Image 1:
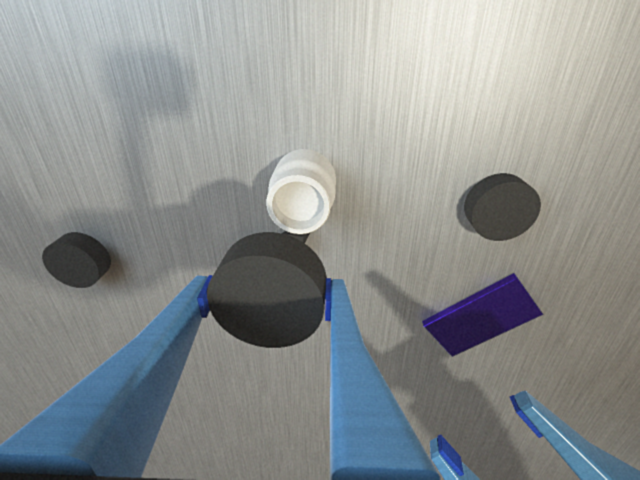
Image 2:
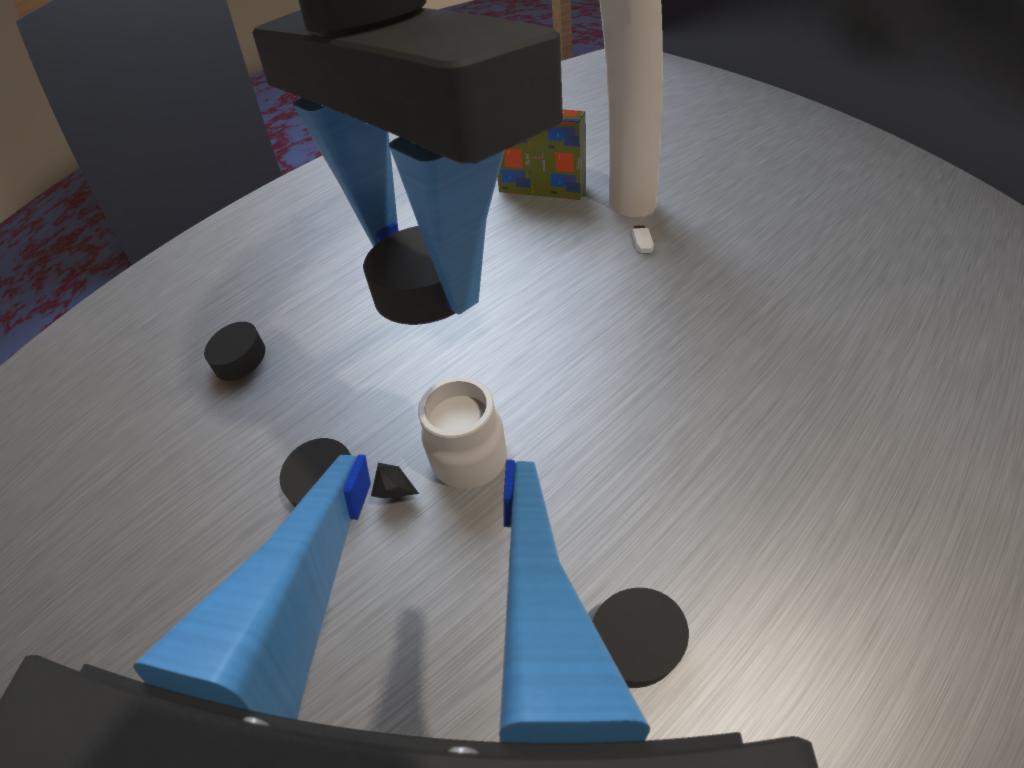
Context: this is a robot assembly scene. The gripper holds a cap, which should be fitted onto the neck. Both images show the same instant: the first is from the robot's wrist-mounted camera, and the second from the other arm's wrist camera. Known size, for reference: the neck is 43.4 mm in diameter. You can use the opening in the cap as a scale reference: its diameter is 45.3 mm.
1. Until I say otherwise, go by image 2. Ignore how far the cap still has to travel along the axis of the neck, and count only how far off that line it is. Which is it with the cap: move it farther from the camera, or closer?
Move it closer to the camera, 2.6 mm.
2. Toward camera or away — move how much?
2.6 mm toward the camera.
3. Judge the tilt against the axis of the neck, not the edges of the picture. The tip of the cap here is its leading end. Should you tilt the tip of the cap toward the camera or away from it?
away
